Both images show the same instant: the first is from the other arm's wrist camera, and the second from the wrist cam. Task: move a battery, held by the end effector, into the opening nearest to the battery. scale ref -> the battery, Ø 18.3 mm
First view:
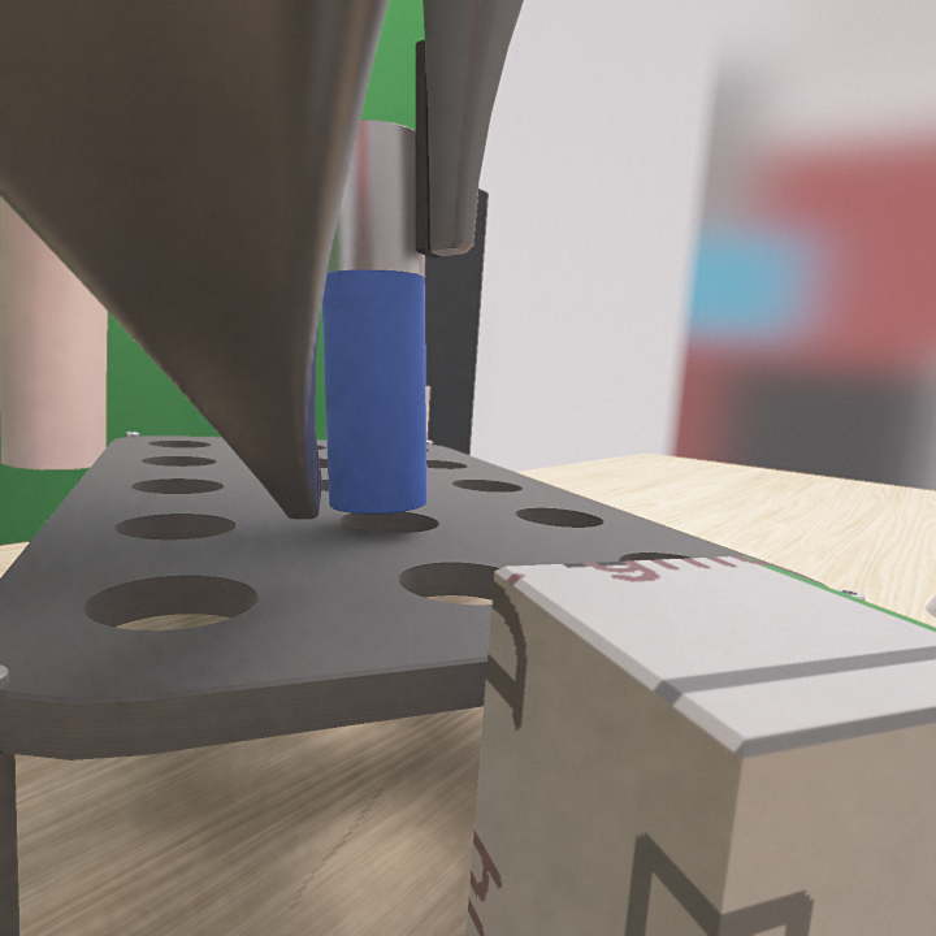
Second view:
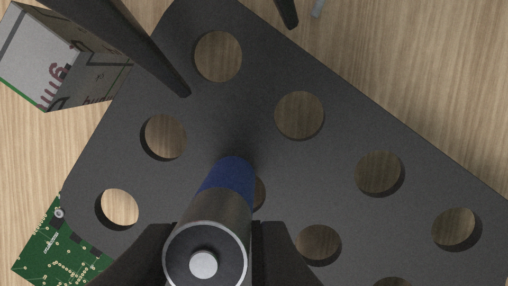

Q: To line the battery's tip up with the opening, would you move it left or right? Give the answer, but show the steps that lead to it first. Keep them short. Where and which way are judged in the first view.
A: Tip at (378, 504), opening at (390, 520)
Gap along the axis ≈ 5.0 mm
Pushed straight in, it lands at (377, 530)
Its miss has a component of 12.7 px left
Scale that way ≈ 5.14 px/mm
Offset = 12.7 / 5.14 = 2.5 mm
Final answer: right
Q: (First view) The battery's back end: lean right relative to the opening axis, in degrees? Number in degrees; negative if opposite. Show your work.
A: Tip at (378, 504)
50 mm back along its center line: (372, 227)
If it were straight, that would be at (392, 229)
The difference has a component of 20.7 px left
At about 5.7 px/mm, that's 20.7 / 5.7 = 3.6 mm
Its back end leans asin(3.6 / 50) = 4° that way, so its tip points right
Final answer: -4
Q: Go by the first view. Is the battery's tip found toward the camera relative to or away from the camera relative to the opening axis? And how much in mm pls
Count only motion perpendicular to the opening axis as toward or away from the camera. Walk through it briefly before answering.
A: The first view: tip at (378, 504), opening at (390, 520)
The second view: tip at (232, 178), opening at (242, 193)
Let g be the gap along the axis, d the offset away from the first view's camera, and s the offset to the right in the first view
s ≈ -2.5 mm
In the first view it looks 3.0 mm out along the axis: 0.97 g + 0.22 d = 3.0
In the second view it looks -5.4 mm across the axis (right is positive): 0.82 d - 0.57 s = -5.4
Solving: g = 5.0 mm, d = -8.3 mm
Final answer: toward, 8.3 mm
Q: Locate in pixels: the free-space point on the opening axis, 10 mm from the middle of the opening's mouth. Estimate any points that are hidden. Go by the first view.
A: (393, 472)
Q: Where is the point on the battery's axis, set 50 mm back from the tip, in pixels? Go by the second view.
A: (214, 231)
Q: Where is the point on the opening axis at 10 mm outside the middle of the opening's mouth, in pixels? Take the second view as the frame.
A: (239, 202)
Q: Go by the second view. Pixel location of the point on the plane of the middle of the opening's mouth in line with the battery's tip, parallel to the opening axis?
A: (234, 174)
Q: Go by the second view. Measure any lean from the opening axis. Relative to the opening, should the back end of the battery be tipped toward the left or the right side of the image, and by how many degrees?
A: Toward the left side, 2 degrees
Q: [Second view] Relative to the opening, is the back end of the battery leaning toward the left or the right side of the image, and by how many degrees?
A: Toward the right side, 2 degrees
